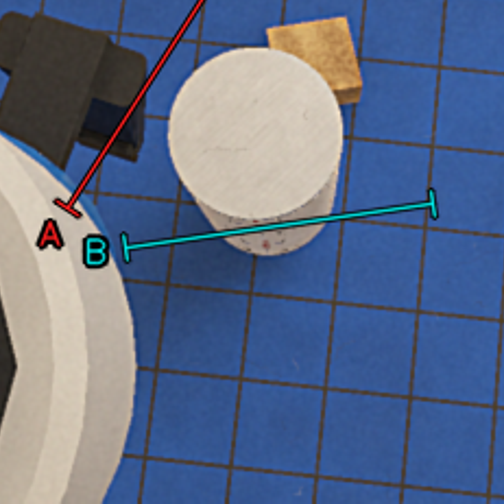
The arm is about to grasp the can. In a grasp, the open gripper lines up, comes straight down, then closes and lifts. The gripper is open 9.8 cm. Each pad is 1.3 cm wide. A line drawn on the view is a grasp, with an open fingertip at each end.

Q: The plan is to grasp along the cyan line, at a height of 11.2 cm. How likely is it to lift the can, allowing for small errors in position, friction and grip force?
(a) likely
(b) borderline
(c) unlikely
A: c
